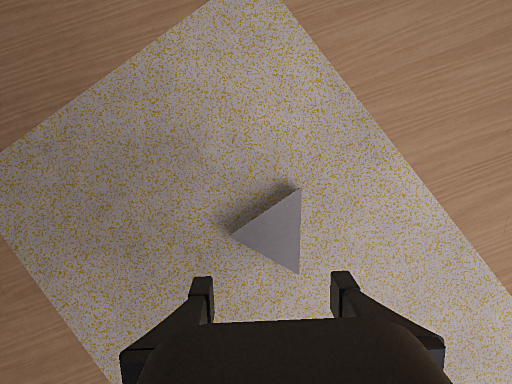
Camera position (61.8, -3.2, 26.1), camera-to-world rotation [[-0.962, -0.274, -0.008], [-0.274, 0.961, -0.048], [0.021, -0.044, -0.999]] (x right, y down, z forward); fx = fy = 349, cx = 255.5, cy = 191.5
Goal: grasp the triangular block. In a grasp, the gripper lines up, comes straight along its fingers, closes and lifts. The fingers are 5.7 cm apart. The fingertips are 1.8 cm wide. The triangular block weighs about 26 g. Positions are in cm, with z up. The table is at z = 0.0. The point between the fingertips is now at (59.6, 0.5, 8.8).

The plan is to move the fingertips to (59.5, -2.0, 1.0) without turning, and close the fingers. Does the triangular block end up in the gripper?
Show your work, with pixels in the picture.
Open fingertips: (235, 234) and (315, 231)
Their height above the table: 1.0 cm
Way in: a finger hits the triangular block at (234, 239).
Answer: No.

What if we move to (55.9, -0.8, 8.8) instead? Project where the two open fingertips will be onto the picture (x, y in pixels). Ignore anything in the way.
(293, 288) and (408, 283)

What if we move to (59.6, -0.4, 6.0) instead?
(223, 266) and (323, 262)

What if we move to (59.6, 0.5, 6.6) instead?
(217, 285) and (320, 281)

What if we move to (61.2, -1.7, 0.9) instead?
(211, 231) and (291, 228)

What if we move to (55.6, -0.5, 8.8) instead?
(297, 296) and (412, 291)

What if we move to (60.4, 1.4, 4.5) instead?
(204, 287) and (297, 283)

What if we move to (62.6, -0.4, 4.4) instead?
(177, 248) and (270, 244)
